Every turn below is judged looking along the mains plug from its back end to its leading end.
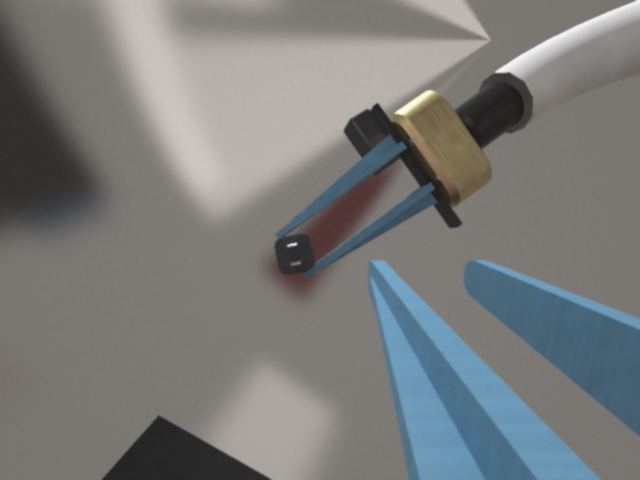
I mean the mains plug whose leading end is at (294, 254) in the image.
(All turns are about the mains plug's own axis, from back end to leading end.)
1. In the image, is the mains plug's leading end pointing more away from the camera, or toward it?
Toward

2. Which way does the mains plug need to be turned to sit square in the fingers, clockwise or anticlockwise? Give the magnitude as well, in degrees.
24.1 deg clockwise
